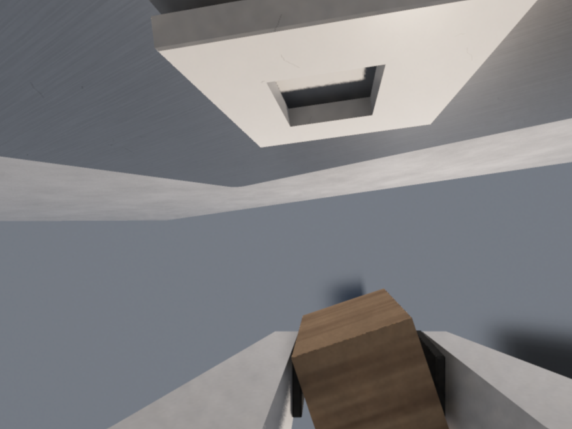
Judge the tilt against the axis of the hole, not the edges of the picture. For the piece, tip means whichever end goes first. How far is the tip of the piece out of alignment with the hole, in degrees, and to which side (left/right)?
12.0 degrees, left

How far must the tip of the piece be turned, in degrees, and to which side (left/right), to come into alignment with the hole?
12.0 degrees, right

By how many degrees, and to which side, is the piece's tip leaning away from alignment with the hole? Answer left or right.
12.0 degrees, left

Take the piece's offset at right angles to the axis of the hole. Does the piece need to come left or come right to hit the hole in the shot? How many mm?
Right, 1.7 mm

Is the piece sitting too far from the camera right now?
No

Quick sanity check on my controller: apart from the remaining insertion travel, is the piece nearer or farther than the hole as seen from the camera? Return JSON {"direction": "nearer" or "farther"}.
{"direction": "nearer"}
